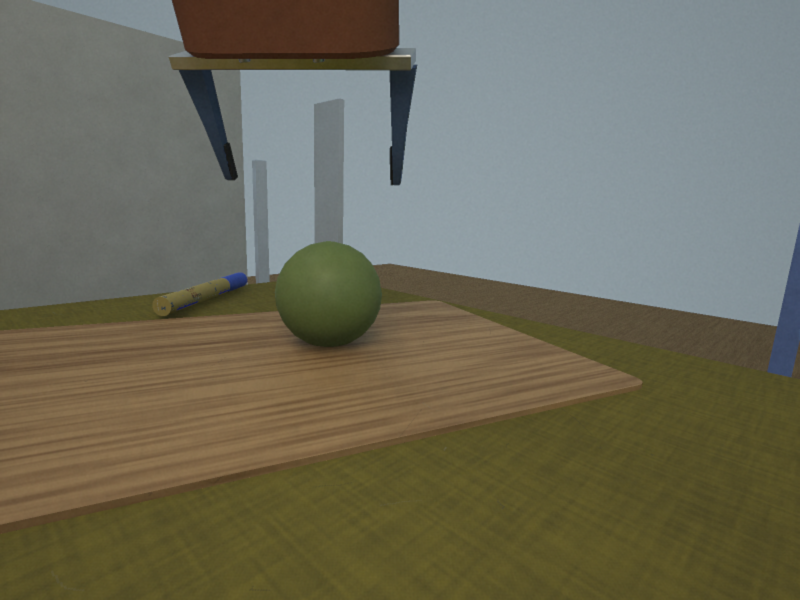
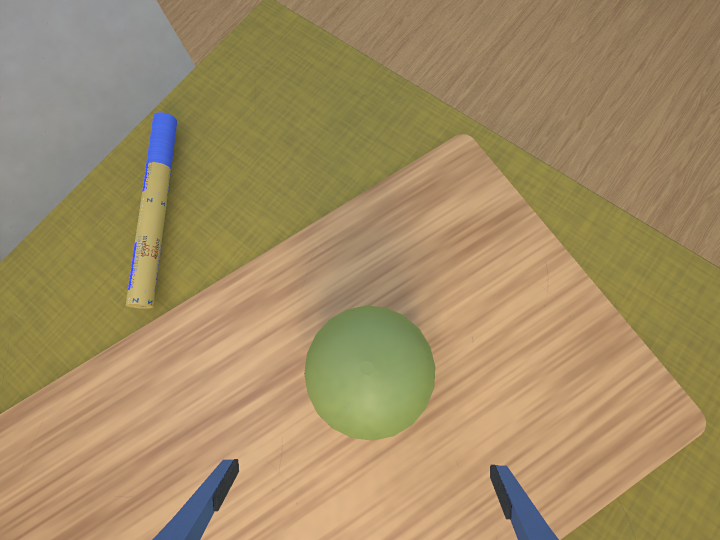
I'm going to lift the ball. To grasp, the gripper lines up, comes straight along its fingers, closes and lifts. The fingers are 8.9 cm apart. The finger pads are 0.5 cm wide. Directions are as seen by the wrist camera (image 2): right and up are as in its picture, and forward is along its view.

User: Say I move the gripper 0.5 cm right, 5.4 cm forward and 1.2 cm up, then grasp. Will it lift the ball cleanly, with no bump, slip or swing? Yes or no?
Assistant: No
